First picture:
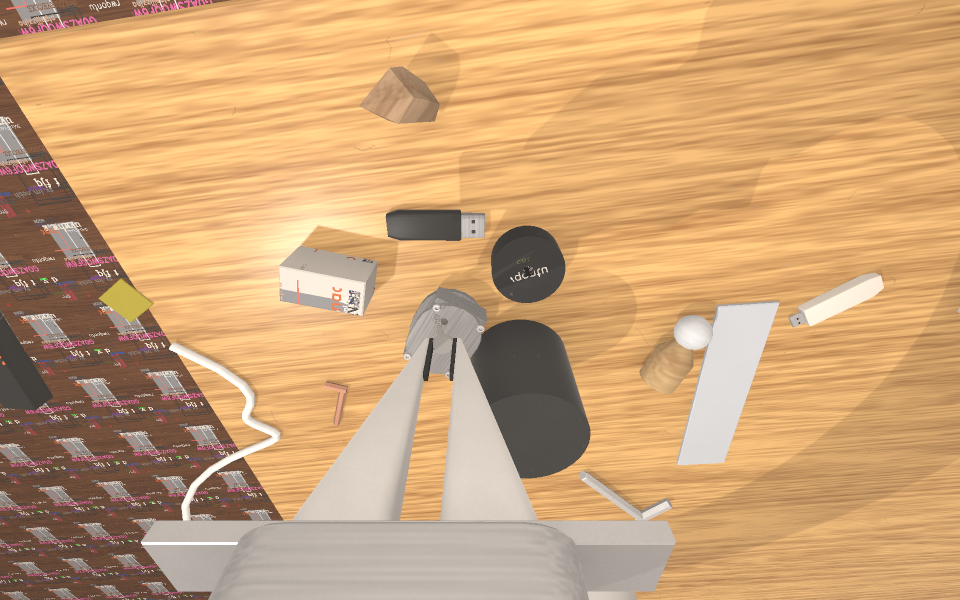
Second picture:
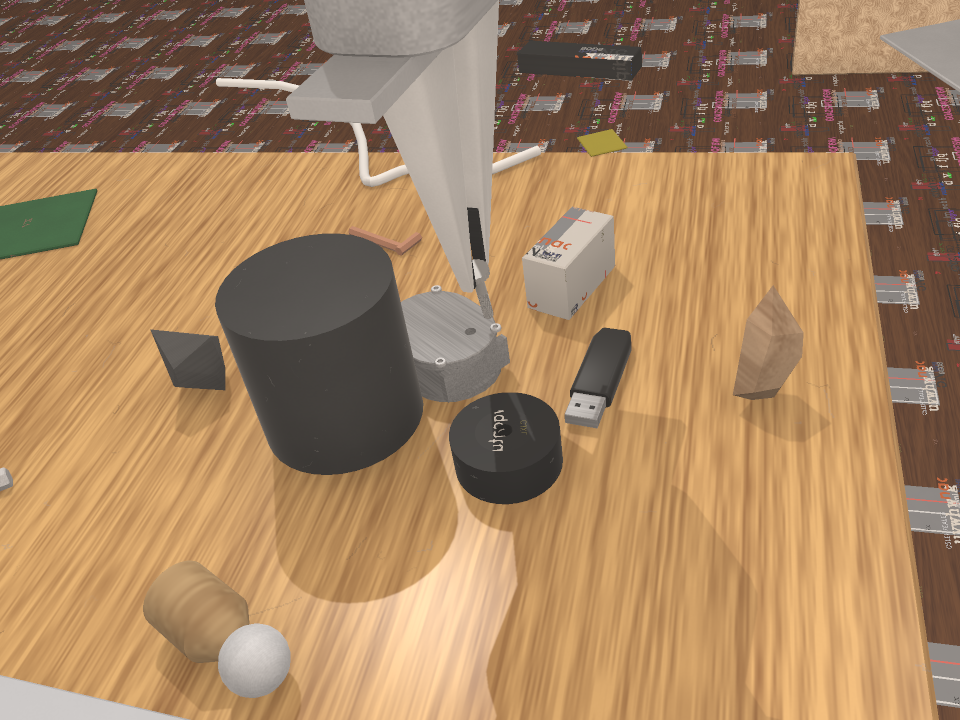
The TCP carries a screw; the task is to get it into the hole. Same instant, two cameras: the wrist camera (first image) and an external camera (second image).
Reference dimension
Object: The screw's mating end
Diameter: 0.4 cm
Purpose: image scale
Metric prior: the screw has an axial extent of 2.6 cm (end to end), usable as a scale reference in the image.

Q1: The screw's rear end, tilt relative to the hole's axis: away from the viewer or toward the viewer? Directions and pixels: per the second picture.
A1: toward
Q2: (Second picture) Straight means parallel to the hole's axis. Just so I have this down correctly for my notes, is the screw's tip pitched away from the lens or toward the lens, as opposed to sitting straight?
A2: Away
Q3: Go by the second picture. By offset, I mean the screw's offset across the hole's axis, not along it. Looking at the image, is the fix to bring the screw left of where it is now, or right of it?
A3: The fix is to bring it left.
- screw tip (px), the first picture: (435, 317)
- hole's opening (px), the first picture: (443, 321)
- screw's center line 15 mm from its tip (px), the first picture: (440, 333)
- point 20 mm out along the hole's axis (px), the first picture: (440, 343)
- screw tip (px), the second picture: (488, 315)
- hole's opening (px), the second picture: (470, 331)
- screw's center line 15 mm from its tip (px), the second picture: (481, 289)
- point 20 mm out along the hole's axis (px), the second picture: (463, 288)
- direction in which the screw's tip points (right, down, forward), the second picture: [0.19, 0.58, 0.79]
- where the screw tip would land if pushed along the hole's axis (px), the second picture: (490, 328)
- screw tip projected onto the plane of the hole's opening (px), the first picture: (437, 310)
